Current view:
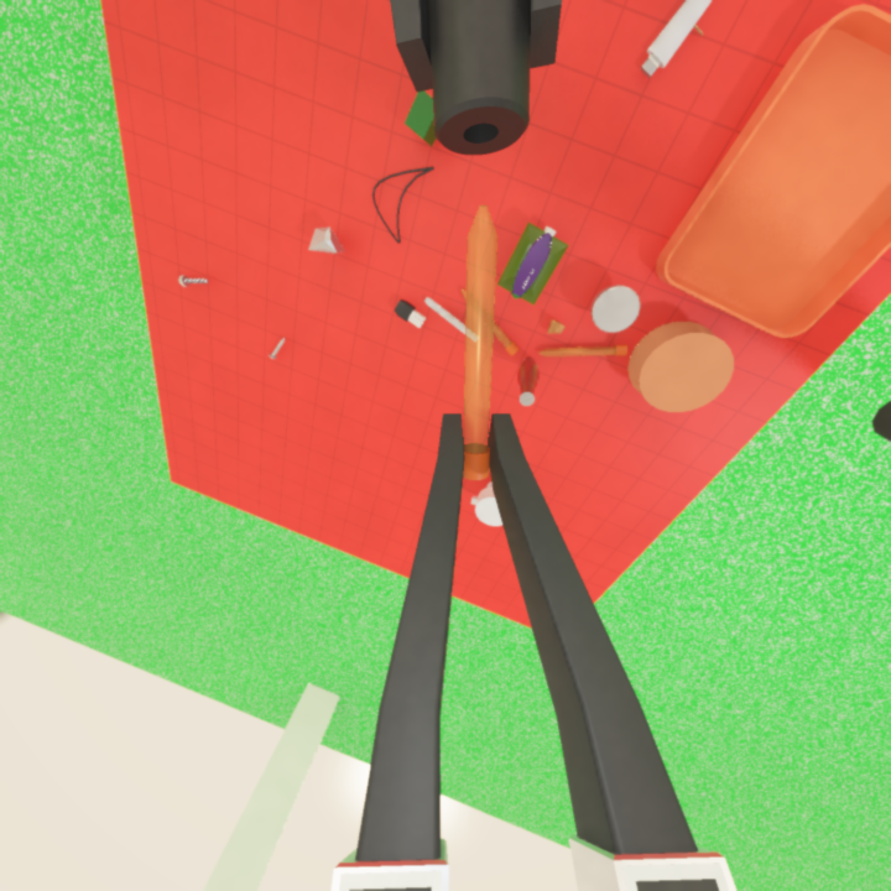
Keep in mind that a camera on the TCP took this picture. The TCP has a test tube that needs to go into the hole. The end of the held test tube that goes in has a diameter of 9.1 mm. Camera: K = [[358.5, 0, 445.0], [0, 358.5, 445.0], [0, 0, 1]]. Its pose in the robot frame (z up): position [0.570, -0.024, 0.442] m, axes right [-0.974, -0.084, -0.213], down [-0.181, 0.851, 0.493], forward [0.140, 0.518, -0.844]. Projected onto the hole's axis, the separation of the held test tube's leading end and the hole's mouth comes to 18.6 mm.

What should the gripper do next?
Tilt the test tube's back end 3.4° right and 6.3° toward the camera, pivoting on its tip. Move the test tube 2.5 mm away from the camera. Then push it straight in.
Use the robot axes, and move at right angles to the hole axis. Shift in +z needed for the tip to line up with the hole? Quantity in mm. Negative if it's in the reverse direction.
-2.3
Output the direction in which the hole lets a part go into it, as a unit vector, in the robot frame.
[0.18, -0.95, -0.24]
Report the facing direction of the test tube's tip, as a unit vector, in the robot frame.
[0.12, -0.98, -0.14]
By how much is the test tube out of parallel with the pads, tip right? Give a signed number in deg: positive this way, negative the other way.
0.0
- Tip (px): (483, 206)
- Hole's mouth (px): (480, 133)
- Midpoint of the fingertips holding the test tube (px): (474, 431)
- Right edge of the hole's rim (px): (498, 131)
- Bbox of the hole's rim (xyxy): [463, 123, 498, 143]
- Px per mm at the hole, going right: 3.6
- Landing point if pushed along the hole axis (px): (482, 128)
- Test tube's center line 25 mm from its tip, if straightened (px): (485, 298)
